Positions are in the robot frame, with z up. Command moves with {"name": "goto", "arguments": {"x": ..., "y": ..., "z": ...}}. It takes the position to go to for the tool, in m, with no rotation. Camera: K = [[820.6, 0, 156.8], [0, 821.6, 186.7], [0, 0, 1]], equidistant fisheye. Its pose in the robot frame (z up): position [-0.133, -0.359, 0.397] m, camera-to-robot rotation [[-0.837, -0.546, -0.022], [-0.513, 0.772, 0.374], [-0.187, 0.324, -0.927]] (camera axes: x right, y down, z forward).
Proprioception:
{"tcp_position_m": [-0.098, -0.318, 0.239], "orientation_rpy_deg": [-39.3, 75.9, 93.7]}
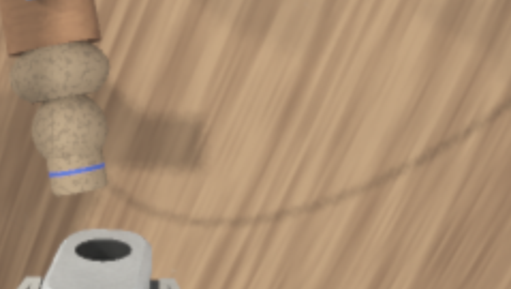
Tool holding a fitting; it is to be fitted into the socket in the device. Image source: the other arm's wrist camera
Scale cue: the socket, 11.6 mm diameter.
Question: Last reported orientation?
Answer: [-39.3, 75.9, 93.7]

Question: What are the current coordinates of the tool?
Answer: [-0.098, -0.318, 0.239]

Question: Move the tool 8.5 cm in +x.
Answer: {"name": "goto", "arguments": {"x": -0.013, "y": -0.318, "z": 0.239}}
